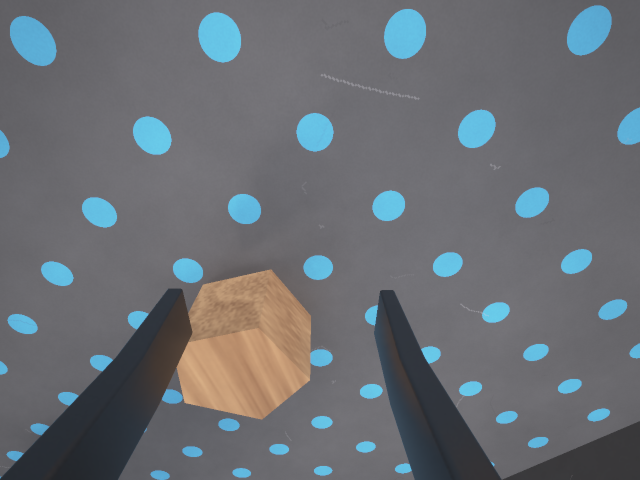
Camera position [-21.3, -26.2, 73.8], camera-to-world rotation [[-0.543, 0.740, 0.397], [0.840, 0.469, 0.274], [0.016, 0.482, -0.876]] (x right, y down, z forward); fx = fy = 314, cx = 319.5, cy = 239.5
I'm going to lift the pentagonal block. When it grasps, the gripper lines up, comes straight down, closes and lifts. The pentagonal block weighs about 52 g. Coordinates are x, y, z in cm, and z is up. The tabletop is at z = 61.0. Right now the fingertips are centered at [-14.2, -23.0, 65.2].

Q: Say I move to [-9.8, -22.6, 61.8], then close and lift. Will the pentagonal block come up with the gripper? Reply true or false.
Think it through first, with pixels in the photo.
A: Open fingertips: [187, 325] and [319, 326]
Their height above the table: 0.8 cm
Way in: clear.
The fingers overlap it by 3.1 cm from their tips.
Width at the pads: 5.5 cm
Once gripped, the pads press on it head-on.
Weight: about 52 g
Center of mass: [246, 342], 0.3 cm horizontally from the middle of where it's gripped
The pads can hold that.
Answer: true

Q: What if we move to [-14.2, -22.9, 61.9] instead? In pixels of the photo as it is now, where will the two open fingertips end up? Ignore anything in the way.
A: [217, 262] and [366, 263]

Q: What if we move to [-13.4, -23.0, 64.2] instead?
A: [189, 307] and [360, 308]
